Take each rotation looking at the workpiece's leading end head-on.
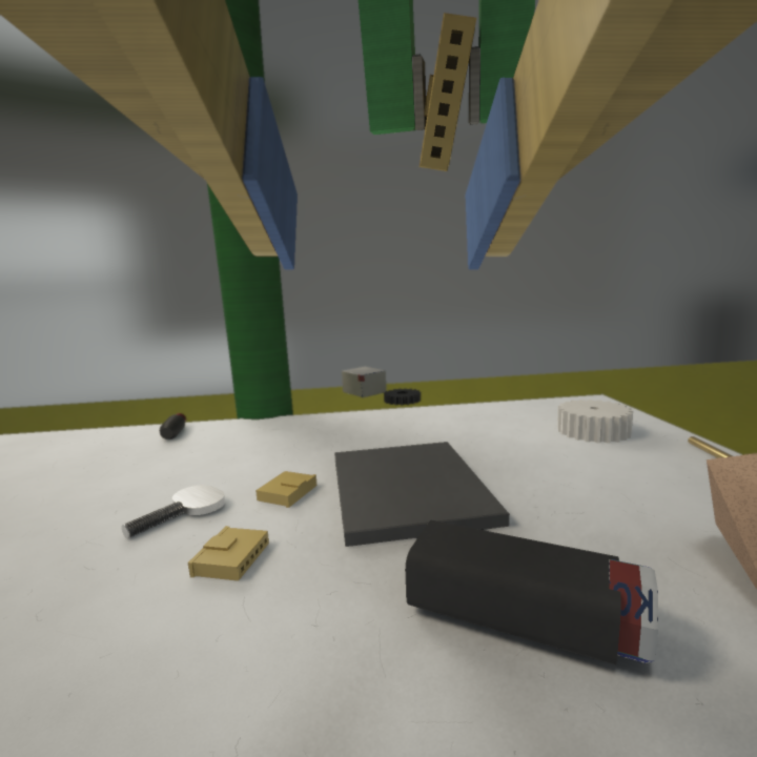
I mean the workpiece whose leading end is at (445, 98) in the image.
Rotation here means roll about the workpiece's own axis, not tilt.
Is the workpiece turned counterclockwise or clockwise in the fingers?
clockwise
